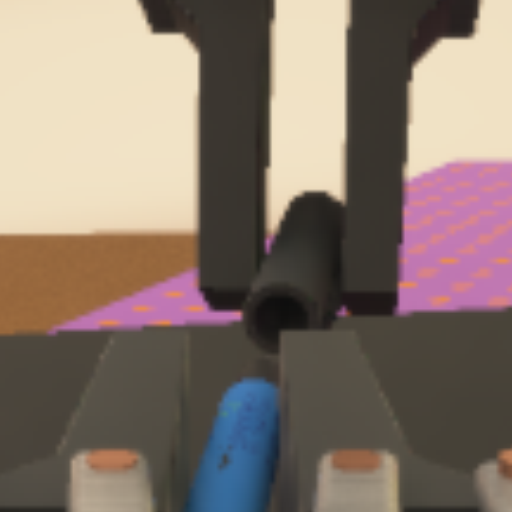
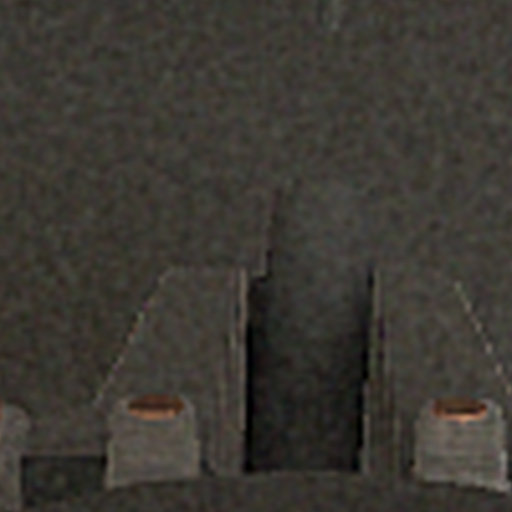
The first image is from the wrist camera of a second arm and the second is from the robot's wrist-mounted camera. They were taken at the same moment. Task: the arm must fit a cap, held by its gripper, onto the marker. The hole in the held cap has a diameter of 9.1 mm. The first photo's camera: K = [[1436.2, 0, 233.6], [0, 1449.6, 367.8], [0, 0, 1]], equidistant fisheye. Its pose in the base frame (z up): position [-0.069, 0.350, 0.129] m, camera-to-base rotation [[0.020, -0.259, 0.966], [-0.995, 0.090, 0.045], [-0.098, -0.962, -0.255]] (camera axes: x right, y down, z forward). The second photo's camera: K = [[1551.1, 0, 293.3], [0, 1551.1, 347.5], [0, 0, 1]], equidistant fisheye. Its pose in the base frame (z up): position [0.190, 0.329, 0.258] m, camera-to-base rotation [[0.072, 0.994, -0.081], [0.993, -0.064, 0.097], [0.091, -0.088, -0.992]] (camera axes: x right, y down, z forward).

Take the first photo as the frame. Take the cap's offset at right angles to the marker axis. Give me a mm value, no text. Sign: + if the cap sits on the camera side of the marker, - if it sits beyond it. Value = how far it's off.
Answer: 1
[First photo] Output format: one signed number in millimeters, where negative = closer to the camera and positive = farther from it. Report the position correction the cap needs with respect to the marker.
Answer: 1
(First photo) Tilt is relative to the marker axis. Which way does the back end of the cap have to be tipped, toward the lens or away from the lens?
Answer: Away from the lens
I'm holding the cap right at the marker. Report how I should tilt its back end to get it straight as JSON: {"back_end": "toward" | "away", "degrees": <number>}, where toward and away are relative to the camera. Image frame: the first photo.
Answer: {"back_end": "away", "degrees": 10}
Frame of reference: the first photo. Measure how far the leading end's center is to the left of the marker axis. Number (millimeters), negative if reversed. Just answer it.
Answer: 0
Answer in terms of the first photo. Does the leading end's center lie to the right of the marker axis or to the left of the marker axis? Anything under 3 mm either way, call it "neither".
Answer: neither
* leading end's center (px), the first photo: (280, 319)
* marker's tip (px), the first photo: (267, 363)
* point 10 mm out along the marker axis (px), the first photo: (272, 345)
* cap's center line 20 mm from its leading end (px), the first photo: (297, 274)
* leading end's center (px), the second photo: (326, 197)
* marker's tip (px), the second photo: (331, 32)
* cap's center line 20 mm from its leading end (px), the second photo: (313, 358)
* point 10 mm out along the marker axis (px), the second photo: (331, 110)
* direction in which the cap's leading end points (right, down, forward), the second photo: [0.08, -0.96, 0.25]
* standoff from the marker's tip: 21 mm
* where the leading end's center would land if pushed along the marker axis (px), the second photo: (327, 29)
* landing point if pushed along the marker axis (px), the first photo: (271, 354)
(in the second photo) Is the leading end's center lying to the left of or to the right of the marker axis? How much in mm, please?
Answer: 0 mm
